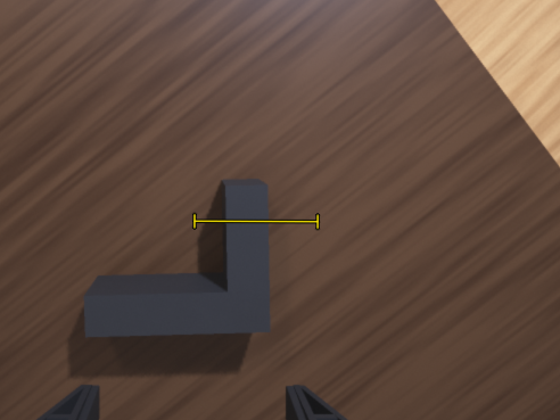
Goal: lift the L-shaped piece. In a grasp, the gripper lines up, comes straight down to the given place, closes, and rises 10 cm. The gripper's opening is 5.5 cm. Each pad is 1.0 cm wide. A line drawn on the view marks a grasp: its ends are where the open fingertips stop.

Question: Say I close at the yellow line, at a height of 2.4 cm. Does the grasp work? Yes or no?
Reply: Yes
